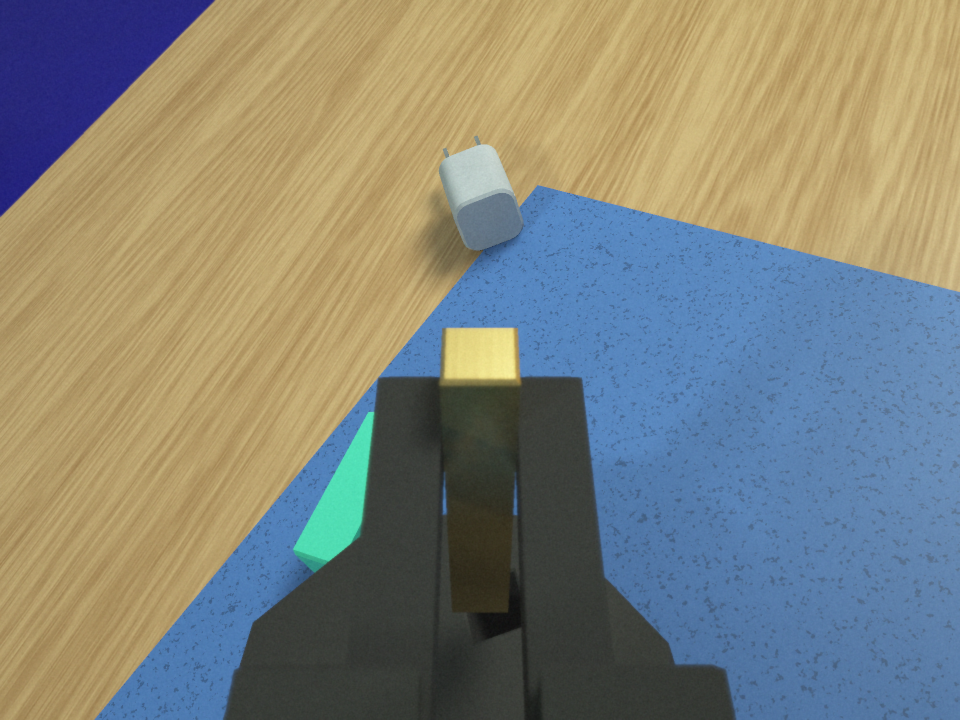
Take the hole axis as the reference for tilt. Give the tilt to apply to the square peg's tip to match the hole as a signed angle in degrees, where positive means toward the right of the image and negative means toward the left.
+16.0°
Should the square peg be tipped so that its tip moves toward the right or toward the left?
Its tip should move toward the right.
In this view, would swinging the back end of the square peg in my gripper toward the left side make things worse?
No
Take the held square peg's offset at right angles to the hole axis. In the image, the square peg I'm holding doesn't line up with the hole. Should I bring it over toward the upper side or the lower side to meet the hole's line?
upper
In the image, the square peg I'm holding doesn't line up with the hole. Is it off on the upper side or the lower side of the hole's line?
lower
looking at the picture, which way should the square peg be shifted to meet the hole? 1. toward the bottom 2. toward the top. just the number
2
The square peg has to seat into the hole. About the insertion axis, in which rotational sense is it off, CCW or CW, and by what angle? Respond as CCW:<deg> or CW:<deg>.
CW:13.4
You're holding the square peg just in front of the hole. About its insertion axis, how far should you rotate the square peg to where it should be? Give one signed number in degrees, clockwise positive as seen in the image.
-13.4°
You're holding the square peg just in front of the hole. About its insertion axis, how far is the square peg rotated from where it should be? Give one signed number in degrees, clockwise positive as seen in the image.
+13.4°
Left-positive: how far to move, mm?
1.0 mm
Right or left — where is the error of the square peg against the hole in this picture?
Right
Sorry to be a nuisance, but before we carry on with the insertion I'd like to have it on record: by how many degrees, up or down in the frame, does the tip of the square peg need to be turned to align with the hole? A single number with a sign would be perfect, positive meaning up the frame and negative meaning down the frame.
+4.3°
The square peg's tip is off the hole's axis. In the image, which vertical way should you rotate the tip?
Up
